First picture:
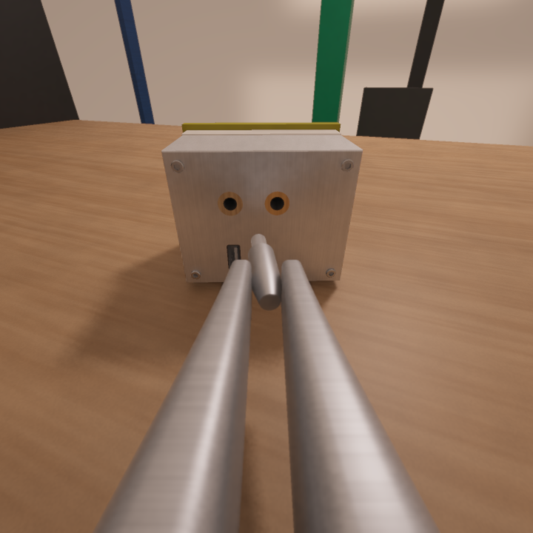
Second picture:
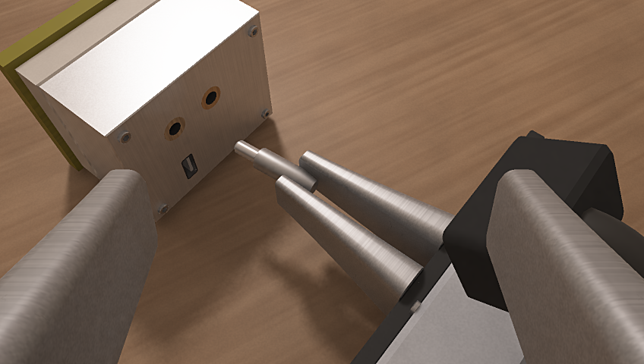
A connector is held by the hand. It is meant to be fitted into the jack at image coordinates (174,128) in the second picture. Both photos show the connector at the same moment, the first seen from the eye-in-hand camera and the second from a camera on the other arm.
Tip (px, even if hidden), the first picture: [258, 239]
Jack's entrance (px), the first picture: [230, 204]
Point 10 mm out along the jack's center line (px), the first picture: [228, 213]
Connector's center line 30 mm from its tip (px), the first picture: [267, 288]
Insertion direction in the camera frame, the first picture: [-0.02, -0.55, 0.83]
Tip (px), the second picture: [237, 145]
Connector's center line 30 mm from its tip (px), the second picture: [300, 180]
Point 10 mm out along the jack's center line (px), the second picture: [193, 141]
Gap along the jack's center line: 21 mm
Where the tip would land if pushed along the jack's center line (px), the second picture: [199, 119]
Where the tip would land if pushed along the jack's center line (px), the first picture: [258, 217]
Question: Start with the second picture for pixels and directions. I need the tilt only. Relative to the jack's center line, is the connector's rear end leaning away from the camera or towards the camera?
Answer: Away
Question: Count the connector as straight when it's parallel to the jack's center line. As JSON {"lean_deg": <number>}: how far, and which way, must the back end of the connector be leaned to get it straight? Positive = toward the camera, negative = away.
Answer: {"lean_deg": 2}
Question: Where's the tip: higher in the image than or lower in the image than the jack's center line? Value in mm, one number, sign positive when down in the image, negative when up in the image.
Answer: -8
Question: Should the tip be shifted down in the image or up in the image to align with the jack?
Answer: Down
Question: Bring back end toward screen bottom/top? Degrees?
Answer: Toward screen bottom, 5°
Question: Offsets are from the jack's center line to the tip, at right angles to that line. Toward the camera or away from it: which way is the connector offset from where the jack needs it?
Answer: Away
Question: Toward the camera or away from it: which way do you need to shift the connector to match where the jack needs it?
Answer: Toward
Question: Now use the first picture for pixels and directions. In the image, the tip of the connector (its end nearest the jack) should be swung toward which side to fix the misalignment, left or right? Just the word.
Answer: right
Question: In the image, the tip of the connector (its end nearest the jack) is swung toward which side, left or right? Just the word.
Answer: left
